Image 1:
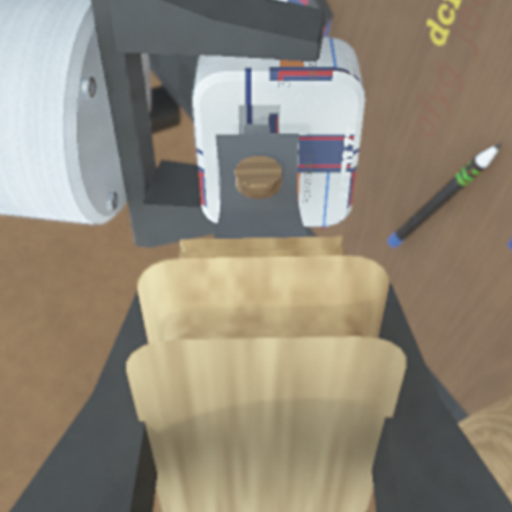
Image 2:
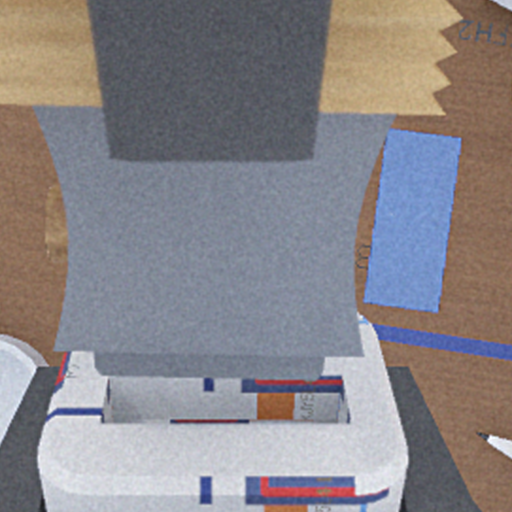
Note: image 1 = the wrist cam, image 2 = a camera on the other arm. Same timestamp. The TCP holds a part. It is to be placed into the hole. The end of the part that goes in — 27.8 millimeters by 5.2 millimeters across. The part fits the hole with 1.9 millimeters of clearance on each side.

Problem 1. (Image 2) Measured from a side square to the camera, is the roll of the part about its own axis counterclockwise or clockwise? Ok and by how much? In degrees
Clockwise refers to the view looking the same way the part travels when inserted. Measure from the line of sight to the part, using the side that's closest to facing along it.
0 deg
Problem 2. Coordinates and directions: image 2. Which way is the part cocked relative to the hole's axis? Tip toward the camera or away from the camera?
Toward
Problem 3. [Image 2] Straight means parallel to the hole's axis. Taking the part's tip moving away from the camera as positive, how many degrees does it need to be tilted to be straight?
2°
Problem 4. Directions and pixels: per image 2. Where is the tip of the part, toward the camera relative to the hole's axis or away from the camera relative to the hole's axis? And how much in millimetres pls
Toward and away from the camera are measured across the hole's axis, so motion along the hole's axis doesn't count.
0.5 mm toward
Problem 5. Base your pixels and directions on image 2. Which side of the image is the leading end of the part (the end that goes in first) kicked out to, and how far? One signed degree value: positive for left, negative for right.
2°
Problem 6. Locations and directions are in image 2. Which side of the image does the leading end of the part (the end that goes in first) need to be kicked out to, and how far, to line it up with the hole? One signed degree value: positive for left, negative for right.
-2°
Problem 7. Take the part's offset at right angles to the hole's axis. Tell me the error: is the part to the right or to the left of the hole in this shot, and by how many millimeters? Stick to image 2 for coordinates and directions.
To the left, 2.1 millimeters
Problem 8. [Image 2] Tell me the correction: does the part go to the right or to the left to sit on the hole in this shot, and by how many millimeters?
To the right, 2.1 millimeters
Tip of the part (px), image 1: (256, 171)
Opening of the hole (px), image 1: (259, 161)
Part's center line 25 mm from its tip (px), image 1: (259, 256)
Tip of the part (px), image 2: (209, 365)
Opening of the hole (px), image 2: (225, 398)
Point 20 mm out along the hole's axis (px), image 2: (225, 270)
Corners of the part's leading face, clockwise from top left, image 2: (106, 350), (312, 355), (316, 380), (101, 376)
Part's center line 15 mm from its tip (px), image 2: (211, 263)
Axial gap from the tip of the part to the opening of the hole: 6.1 mm
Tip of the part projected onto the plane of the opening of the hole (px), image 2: (209, 401)
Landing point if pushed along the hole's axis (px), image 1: (256, 154)
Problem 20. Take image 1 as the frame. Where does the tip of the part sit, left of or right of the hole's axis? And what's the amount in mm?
0.6 mm left
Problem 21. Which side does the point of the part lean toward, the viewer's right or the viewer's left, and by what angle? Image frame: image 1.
The viewer's left, 2°
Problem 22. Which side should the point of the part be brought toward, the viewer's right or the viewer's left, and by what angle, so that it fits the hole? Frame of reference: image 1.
The viewer's right, 2°
